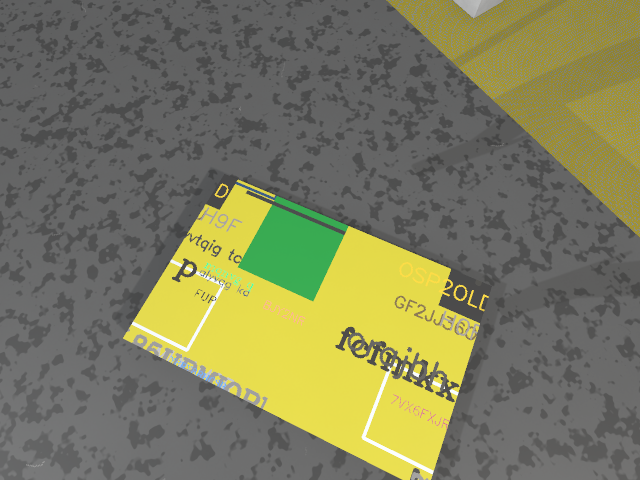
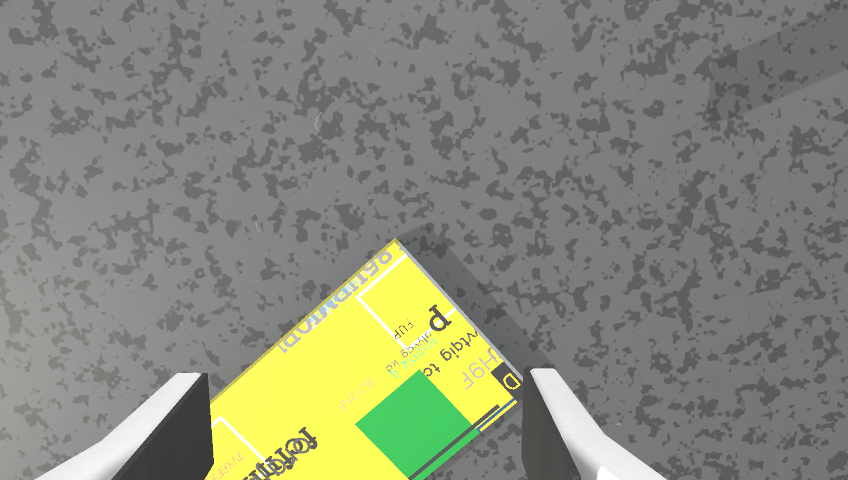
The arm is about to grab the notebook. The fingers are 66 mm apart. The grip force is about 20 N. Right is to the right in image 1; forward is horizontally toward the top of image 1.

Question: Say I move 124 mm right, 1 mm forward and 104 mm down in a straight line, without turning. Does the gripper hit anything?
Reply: No.
